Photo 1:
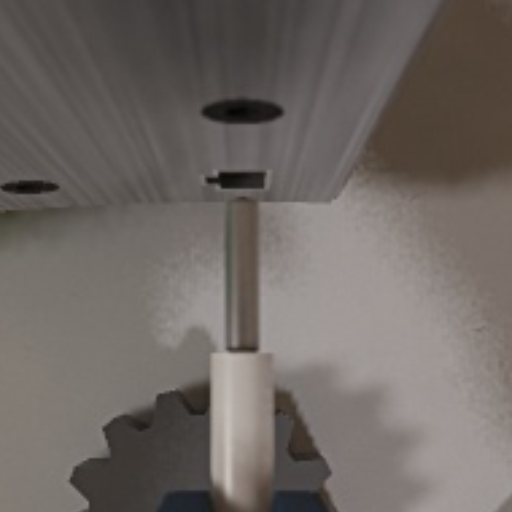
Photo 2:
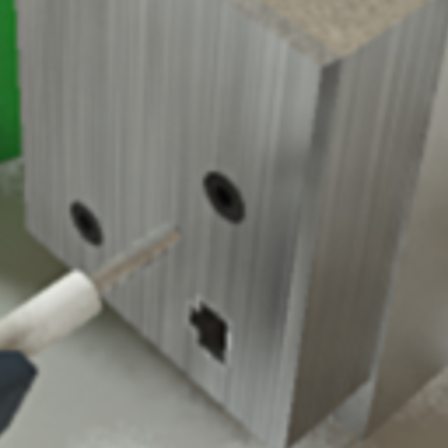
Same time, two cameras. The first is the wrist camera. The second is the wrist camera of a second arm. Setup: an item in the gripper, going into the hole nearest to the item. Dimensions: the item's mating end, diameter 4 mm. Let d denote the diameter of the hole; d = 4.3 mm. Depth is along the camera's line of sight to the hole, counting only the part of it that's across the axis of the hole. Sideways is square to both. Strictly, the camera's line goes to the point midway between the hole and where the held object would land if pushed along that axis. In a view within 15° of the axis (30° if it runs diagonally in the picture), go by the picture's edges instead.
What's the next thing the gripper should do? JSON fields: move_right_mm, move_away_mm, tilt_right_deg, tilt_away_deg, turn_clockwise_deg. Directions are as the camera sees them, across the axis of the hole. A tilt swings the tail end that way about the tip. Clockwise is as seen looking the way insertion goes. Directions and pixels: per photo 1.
{"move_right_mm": 0.0, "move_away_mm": 0.0, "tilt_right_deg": 0, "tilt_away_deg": 0, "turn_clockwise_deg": 0}
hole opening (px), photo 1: (242,112)
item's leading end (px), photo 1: (242,199)
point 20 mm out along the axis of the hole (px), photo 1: (242,277)
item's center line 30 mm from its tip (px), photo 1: (242,457)
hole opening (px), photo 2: (224,197)
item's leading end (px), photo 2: (174,231)
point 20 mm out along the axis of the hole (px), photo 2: (130,261)
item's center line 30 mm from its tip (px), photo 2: (21,336)
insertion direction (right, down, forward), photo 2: [0.69, -0.41, 0.59]
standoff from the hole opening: 10.9 mm
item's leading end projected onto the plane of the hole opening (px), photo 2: (224,197)
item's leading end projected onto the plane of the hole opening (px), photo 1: (242,112)
